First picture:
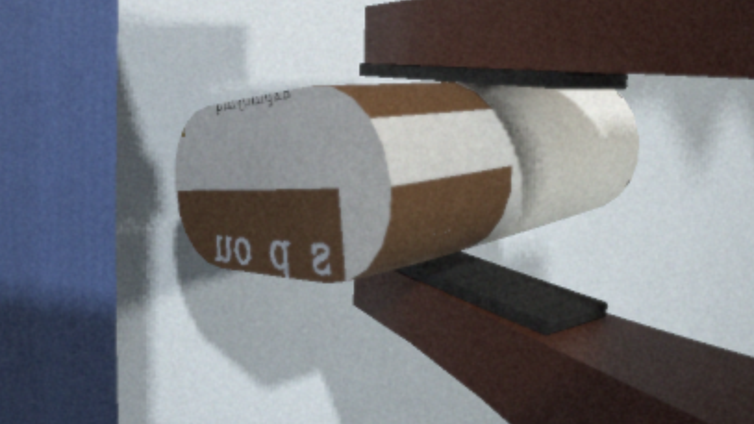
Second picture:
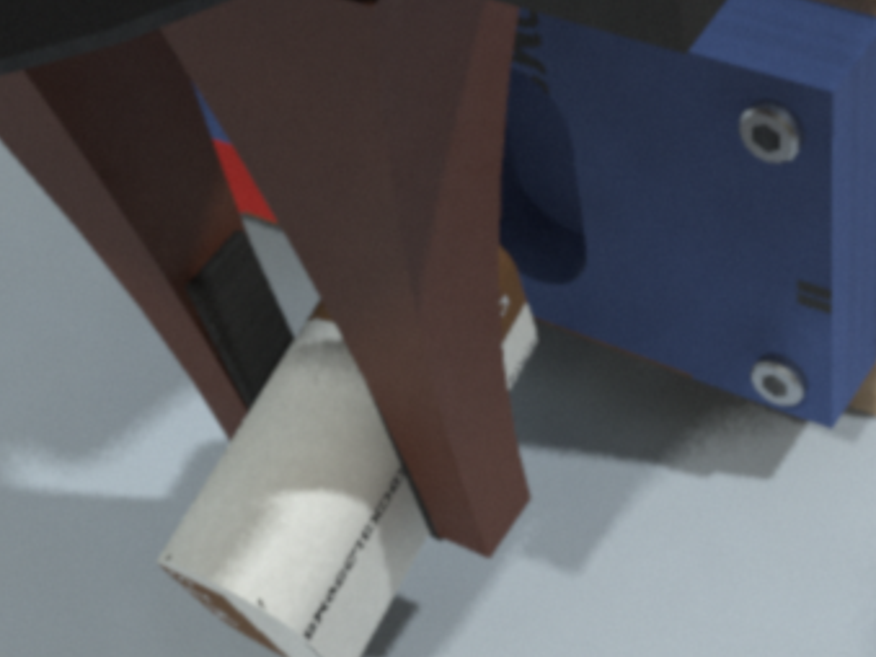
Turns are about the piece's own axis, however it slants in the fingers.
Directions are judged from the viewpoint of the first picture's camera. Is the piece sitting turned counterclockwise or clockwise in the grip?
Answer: counterclockwise
